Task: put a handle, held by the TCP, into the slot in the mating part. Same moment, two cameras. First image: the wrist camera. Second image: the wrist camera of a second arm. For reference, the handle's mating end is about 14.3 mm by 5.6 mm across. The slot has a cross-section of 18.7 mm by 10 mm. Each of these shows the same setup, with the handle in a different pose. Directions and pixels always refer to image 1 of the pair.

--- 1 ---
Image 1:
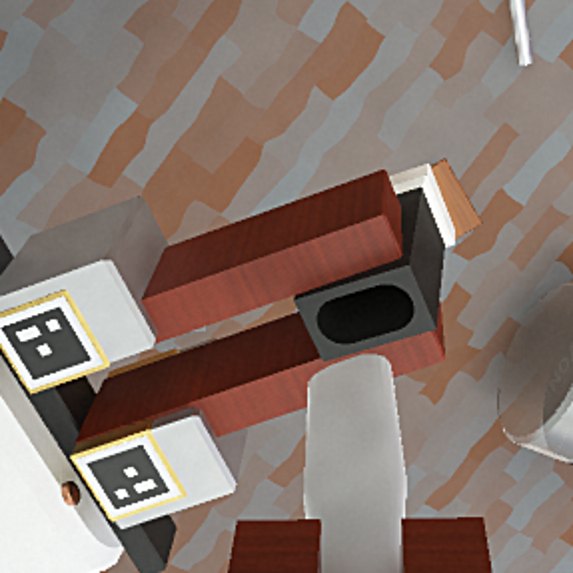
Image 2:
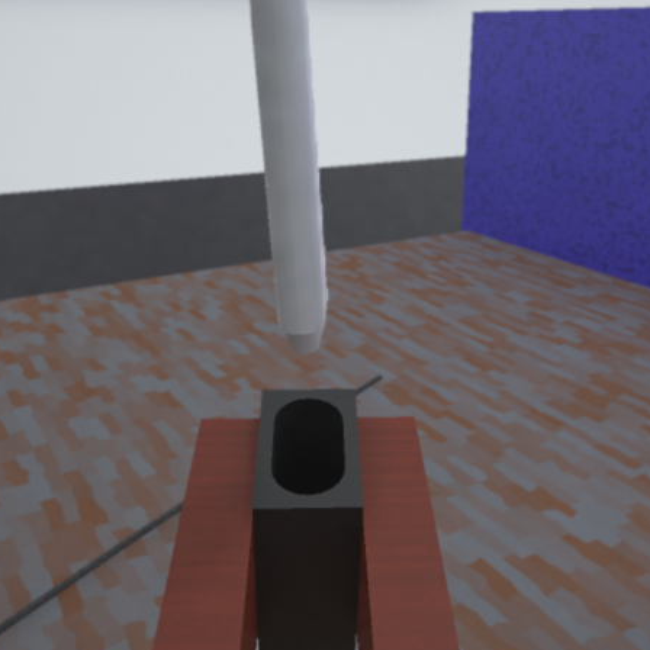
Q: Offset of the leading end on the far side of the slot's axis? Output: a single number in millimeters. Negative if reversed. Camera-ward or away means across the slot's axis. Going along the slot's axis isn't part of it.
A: 0.0

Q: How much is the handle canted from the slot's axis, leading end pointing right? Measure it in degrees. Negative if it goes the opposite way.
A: -7

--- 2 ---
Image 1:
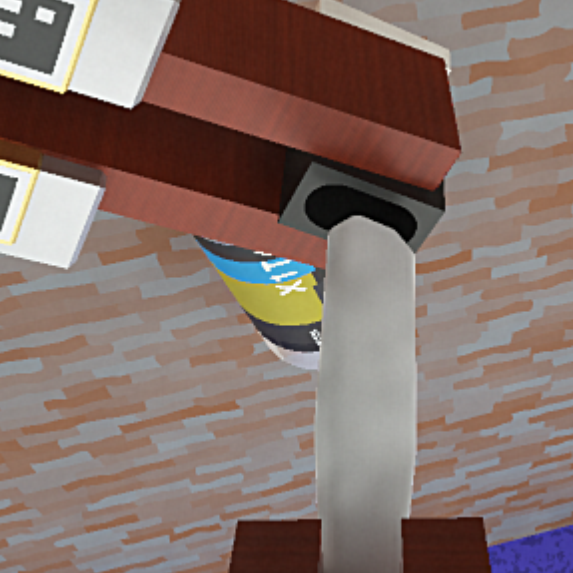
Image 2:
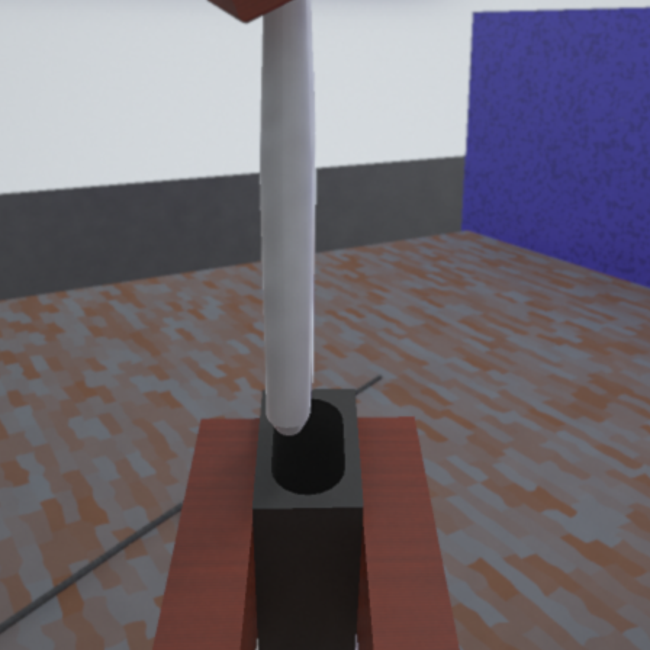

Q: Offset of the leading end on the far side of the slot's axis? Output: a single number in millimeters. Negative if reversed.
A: -1.9

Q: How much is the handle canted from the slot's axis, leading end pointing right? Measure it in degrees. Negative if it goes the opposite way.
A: 0

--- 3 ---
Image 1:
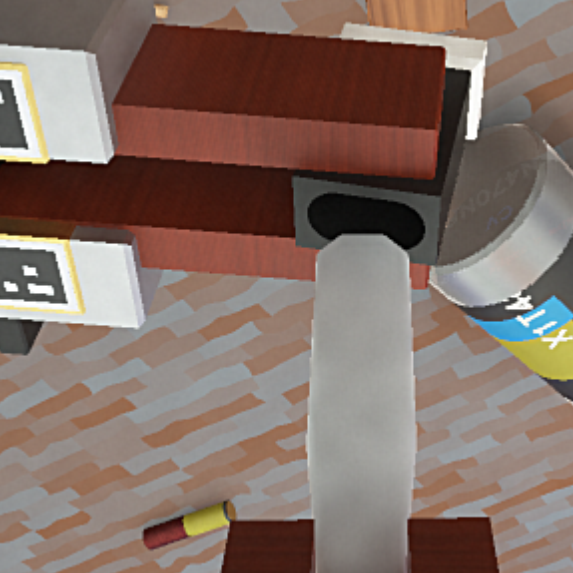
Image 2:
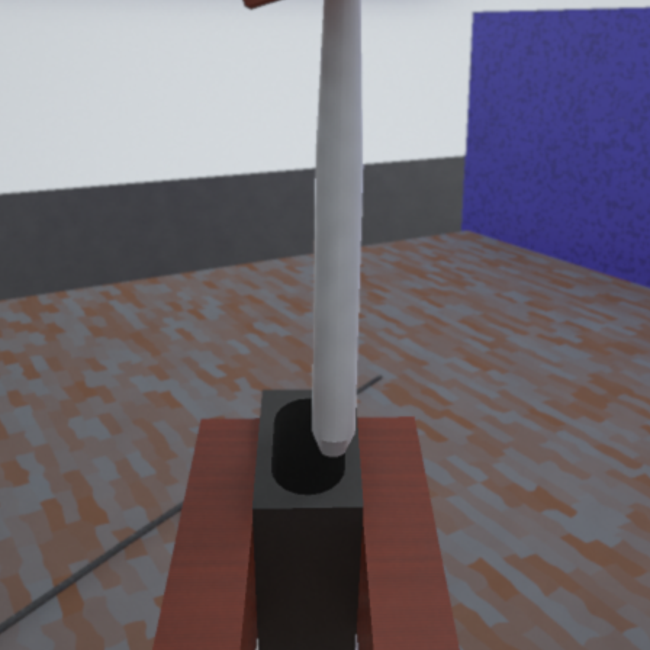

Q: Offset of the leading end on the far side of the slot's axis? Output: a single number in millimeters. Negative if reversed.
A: +3.3

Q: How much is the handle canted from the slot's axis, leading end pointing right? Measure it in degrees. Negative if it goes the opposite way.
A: -11

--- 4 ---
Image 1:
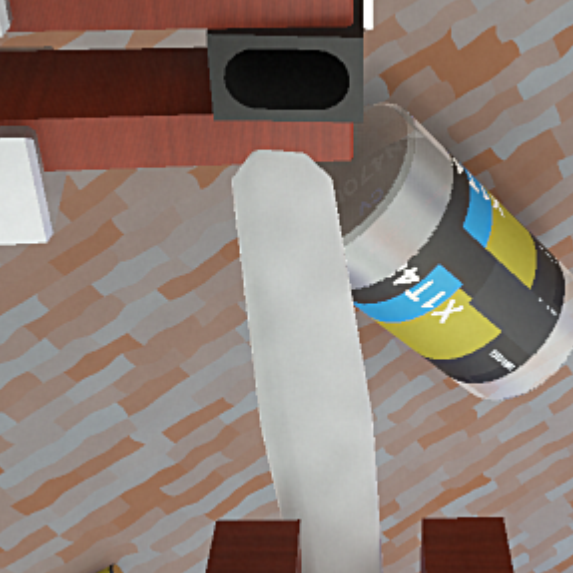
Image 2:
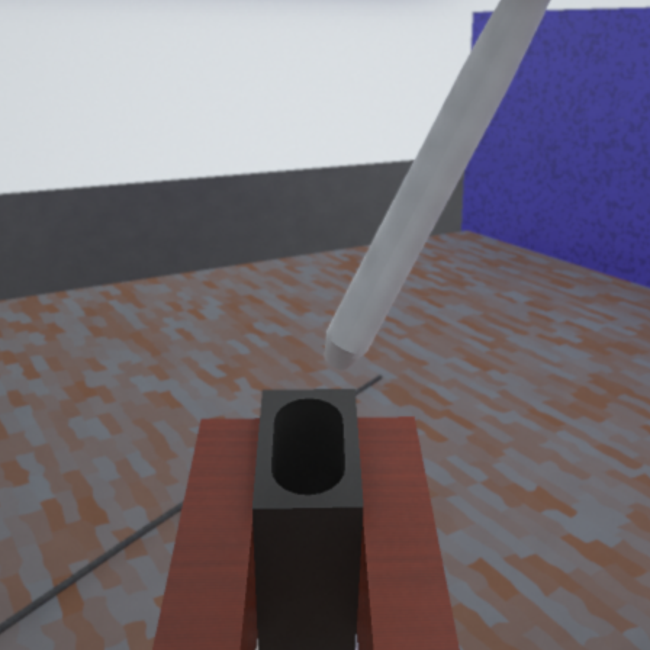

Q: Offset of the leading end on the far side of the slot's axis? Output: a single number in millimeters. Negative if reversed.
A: +4.1

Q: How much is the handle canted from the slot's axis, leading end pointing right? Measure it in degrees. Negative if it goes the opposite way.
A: -13

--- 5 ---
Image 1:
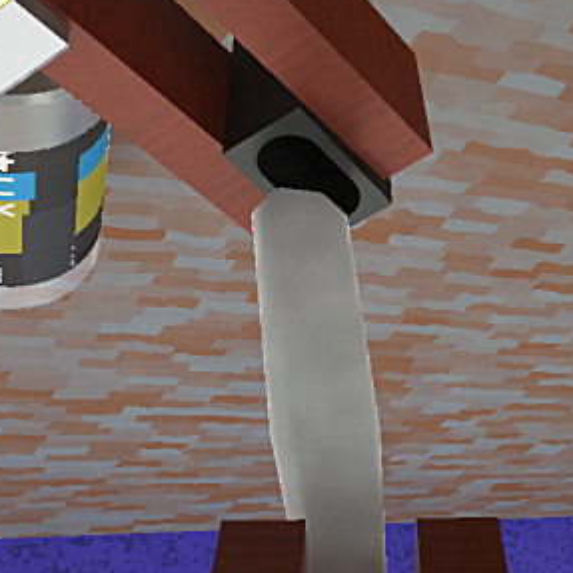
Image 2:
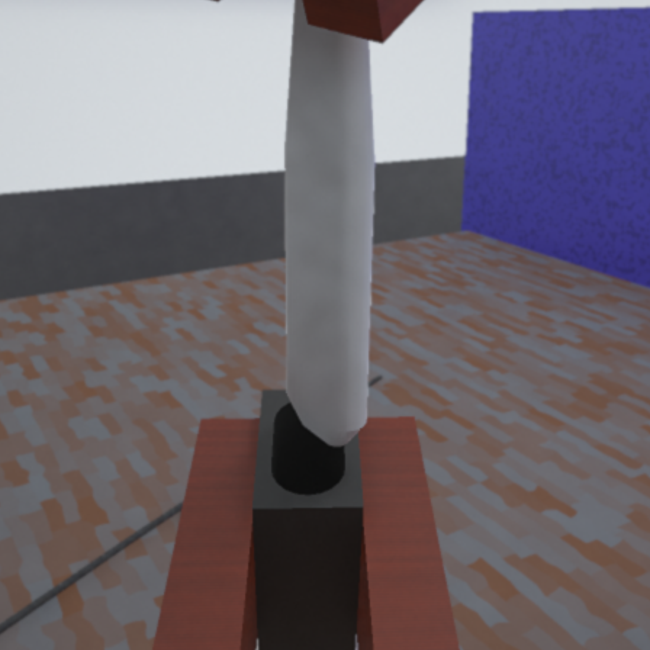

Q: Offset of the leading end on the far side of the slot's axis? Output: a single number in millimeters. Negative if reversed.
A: +1.6

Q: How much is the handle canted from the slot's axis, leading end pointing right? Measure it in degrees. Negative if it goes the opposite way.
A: -6

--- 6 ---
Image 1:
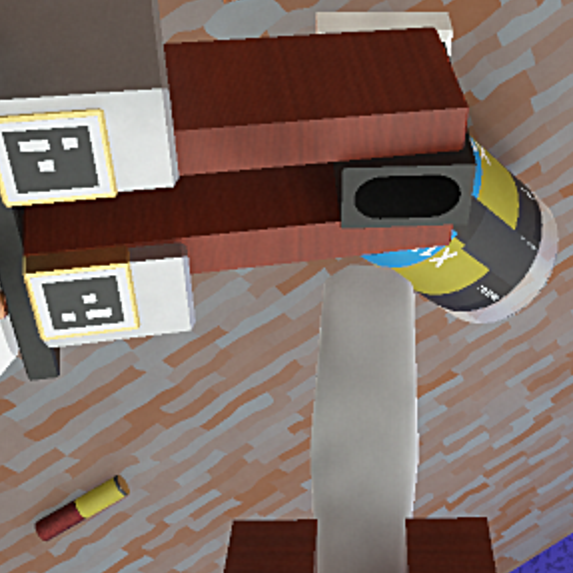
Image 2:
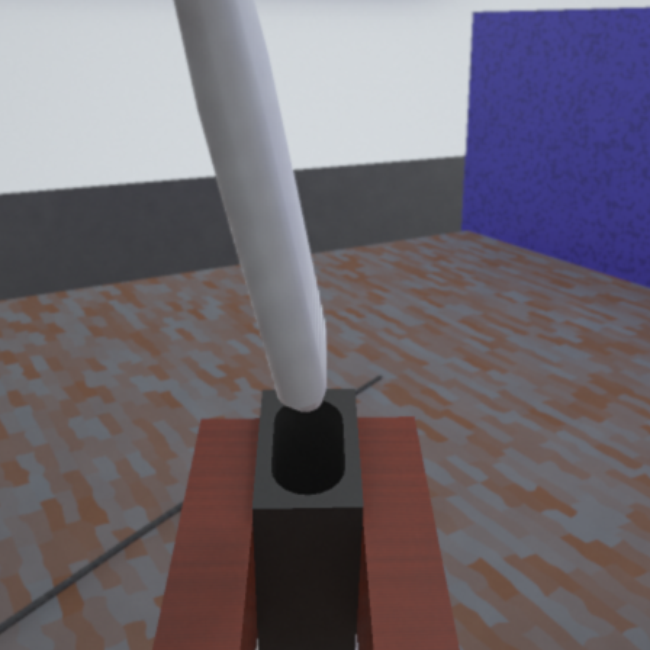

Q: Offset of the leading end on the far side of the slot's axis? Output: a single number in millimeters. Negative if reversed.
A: -1.5

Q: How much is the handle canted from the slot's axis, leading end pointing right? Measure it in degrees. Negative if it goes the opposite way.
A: +5
